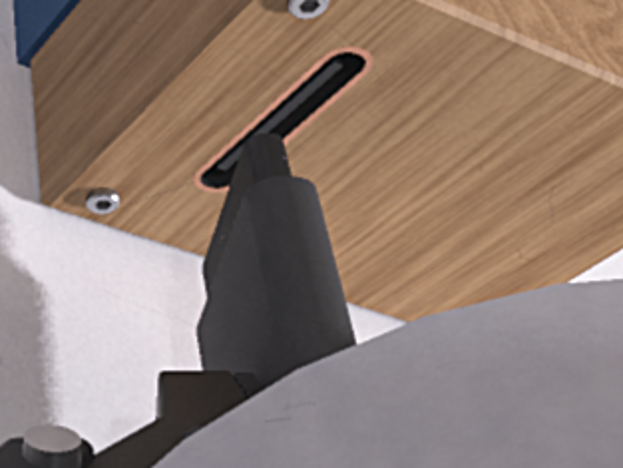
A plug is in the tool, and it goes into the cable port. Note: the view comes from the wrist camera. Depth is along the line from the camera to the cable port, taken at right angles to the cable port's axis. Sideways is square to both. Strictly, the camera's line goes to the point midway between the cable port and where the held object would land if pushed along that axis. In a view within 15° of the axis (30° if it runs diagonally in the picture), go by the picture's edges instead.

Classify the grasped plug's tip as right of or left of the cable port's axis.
Left

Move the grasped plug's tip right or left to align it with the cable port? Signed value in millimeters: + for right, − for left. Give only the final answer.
6

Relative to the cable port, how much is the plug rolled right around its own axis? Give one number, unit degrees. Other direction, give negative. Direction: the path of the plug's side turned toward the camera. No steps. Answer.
-25

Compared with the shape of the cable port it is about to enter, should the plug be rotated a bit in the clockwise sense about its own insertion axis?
Yes

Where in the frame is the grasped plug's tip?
[239, 207]

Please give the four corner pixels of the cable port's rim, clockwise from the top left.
[193, 180], [340, 47], [373, 60], [224, 191]

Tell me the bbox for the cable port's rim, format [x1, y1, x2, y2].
[193, 47, 373, 191]

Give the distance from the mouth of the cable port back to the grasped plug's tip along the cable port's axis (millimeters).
11 mm

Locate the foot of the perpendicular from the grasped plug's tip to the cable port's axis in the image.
[297, 202]

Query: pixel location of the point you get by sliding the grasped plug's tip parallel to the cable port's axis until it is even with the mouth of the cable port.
[223, 129]

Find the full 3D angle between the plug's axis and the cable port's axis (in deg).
0 degrees

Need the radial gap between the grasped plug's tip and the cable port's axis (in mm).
6 mm
